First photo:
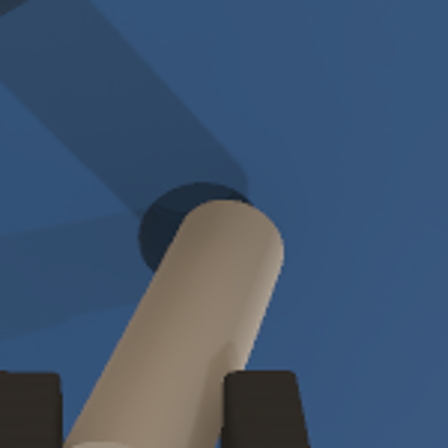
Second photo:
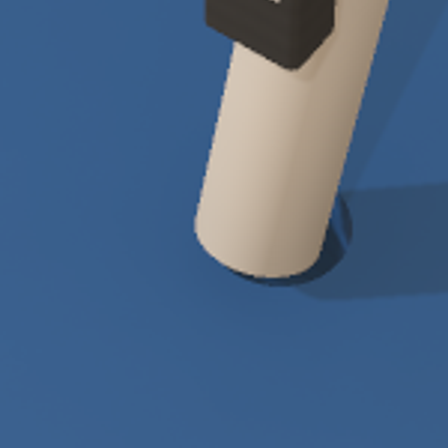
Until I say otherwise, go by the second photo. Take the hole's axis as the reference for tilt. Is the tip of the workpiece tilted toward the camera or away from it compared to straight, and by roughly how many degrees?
Toward the camera, 15°
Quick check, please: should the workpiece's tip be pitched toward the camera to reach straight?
No
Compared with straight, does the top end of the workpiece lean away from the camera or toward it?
away
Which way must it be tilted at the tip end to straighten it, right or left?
right
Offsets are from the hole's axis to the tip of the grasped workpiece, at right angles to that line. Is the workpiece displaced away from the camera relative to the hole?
No
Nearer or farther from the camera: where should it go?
farther
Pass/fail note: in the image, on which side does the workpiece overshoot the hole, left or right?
Left
